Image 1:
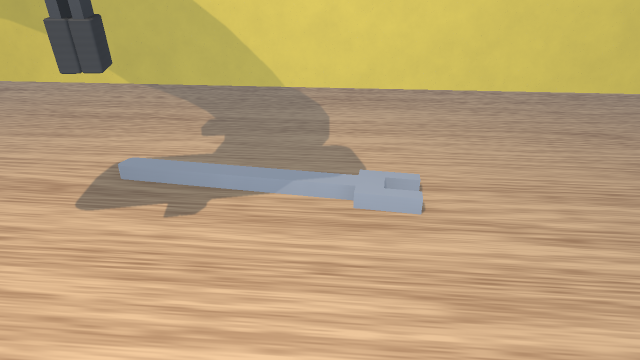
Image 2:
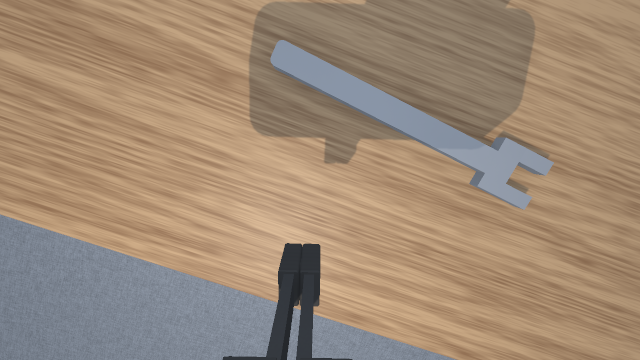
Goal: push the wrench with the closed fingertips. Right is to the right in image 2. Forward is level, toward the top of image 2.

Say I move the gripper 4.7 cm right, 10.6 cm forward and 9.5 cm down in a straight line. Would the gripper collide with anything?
Yes.
